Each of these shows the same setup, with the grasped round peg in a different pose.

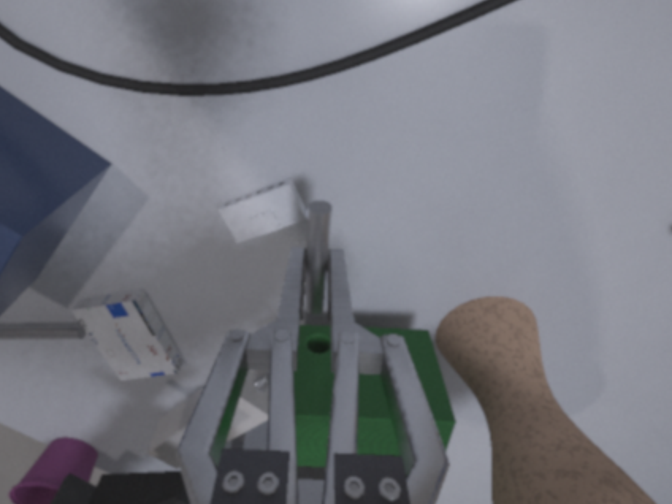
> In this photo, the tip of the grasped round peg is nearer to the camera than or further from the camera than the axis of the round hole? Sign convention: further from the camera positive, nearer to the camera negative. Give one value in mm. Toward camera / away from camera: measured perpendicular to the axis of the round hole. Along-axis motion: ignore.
0
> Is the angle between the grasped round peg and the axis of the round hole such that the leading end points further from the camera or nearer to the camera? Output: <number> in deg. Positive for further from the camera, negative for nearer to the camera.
+9.1
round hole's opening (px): (318, 343)

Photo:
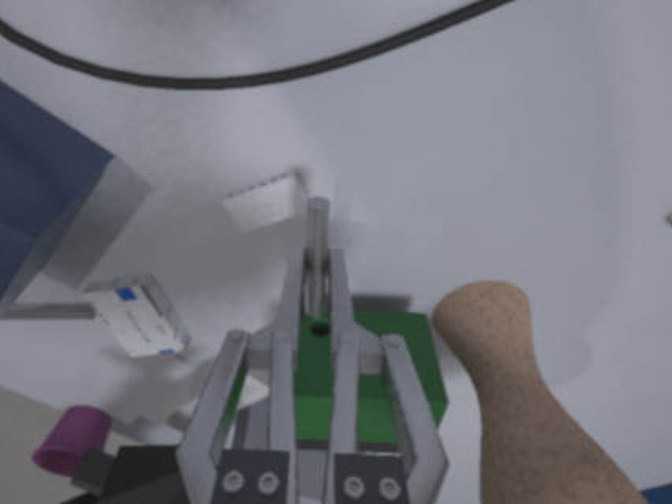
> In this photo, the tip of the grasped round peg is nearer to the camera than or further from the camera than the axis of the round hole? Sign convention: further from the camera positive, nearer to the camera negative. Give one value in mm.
-12
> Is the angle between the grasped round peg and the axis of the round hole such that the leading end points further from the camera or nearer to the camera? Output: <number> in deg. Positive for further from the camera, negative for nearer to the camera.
-0.9
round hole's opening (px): (320, 327)

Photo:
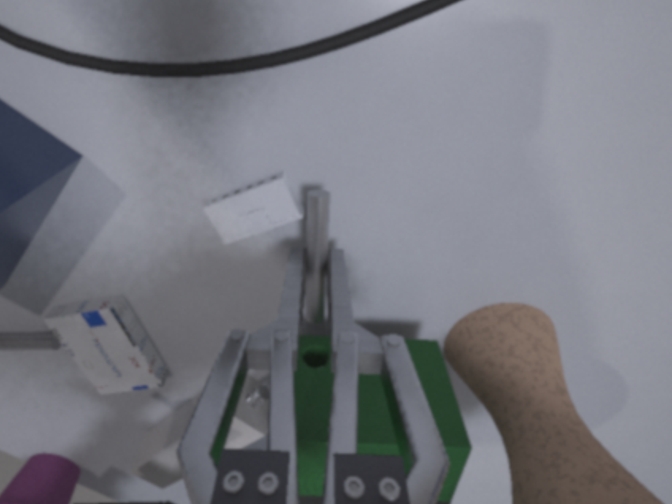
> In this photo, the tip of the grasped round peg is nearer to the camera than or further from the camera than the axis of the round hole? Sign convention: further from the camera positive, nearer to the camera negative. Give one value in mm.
+10
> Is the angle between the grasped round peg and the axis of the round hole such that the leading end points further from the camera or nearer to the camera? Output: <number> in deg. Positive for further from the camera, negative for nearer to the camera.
-7.2
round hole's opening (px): (315, 356)

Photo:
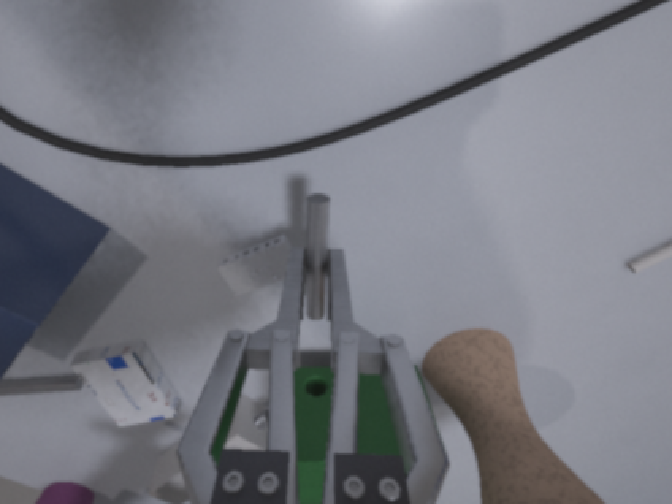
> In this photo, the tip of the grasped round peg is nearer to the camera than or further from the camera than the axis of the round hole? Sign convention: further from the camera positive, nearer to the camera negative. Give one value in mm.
-1
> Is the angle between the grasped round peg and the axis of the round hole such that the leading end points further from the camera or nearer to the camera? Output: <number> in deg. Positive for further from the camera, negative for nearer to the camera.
0.0
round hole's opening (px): (316, 385)

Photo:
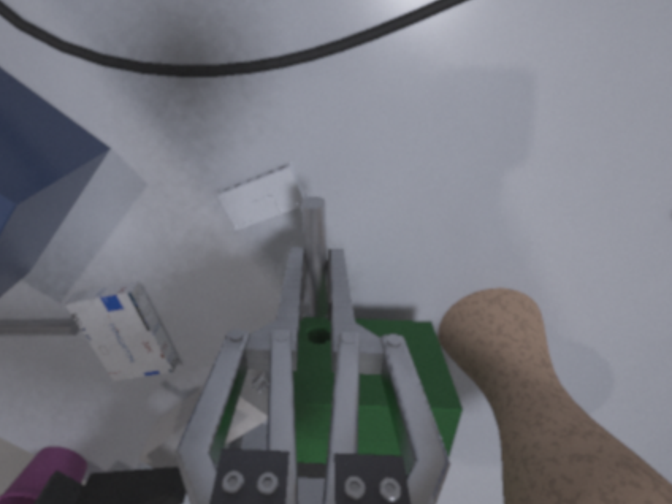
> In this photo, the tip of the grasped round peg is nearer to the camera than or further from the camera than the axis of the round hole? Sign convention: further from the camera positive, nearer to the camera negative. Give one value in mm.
-2
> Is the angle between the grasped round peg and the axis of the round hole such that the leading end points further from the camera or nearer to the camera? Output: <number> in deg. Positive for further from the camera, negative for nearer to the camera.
+7.7
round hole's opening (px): (318, 334)

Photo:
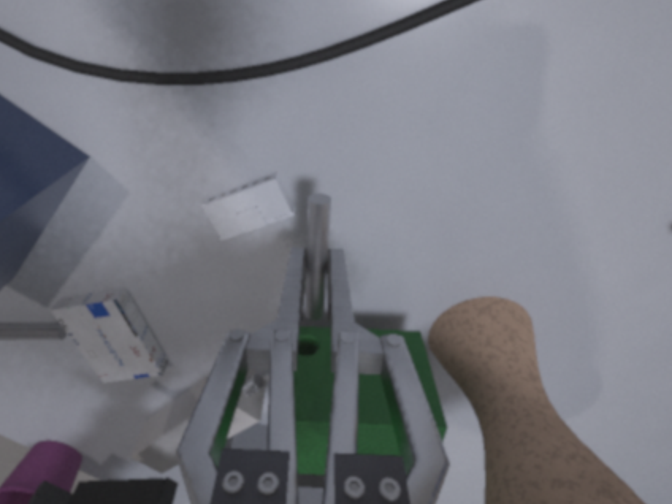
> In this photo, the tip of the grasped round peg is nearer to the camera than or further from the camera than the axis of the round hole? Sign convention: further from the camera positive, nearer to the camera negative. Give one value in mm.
+1
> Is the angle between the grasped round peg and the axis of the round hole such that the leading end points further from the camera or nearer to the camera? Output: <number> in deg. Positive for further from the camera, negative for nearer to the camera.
0.0
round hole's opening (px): (306, 345)

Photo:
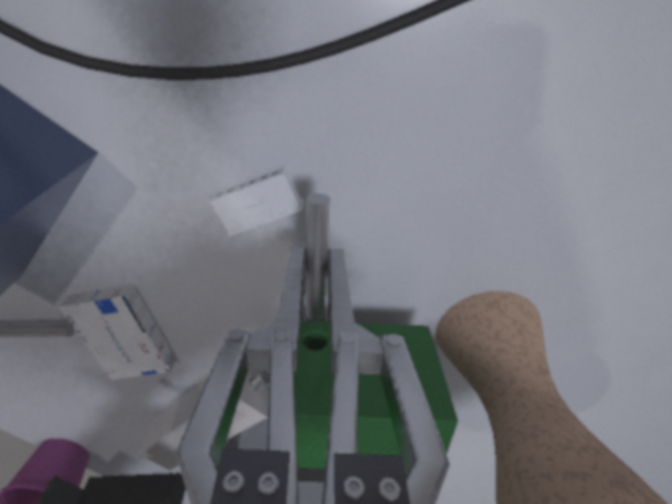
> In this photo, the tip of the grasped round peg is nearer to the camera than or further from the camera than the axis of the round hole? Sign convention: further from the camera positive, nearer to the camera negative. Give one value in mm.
0
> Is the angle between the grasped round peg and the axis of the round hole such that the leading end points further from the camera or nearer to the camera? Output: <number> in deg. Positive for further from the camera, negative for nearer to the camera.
0.0
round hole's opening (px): (314, 340)

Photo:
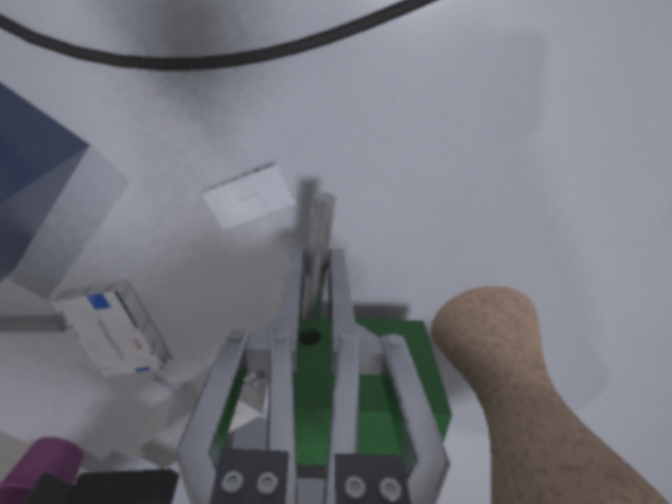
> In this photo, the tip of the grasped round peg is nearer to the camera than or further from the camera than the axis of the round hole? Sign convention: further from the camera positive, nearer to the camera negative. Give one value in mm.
-1
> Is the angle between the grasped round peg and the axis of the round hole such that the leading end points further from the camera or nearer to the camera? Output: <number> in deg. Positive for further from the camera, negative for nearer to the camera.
-2.1
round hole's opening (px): (308, 334)
